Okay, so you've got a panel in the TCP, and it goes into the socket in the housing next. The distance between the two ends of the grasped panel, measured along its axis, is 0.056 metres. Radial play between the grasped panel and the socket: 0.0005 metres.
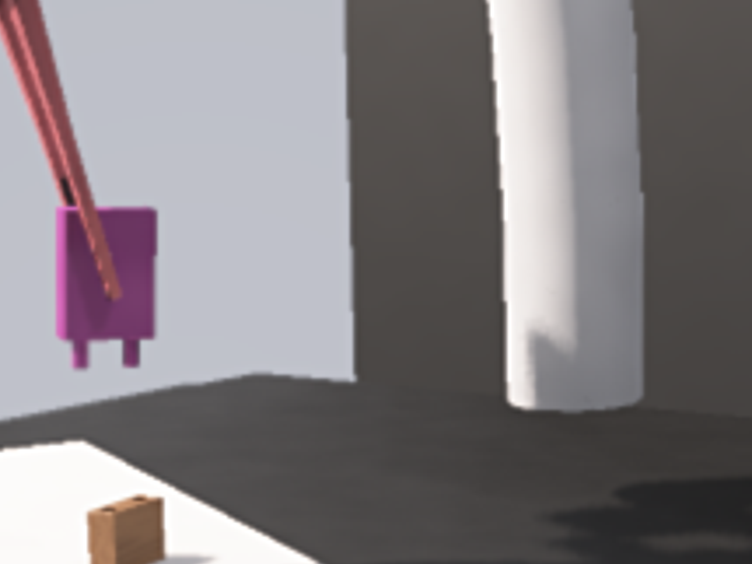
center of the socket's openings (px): (125, 503)
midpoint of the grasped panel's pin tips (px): (105, 368)
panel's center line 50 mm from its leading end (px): (106, 224)
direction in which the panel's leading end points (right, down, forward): [-0.02, 0.97, 0.25]
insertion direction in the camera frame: [0.05, 0.98, 0.20]
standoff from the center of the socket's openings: 50 mm
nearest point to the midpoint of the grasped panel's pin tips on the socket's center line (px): (117, 366)
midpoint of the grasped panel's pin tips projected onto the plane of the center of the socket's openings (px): (113, 506)
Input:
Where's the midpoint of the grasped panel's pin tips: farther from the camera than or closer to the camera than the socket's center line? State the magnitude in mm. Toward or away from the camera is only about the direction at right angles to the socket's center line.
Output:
Unclear from this view: somewhere between 14 mm closer and 10 mm farther. A closer look or another angle would help.
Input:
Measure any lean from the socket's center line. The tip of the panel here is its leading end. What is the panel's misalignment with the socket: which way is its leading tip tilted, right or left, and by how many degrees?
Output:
Left, 3 degrees
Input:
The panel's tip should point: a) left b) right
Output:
b
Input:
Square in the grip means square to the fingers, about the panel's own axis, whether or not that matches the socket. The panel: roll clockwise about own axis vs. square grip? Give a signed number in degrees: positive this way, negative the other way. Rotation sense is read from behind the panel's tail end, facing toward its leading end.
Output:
0
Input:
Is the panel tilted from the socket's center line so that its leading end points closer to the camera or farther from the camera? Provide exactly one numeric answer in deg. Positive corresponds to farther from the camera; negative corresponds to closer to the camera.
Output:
3
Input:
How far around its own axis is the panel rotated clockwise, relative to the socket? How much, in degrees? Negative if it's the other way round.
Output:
37
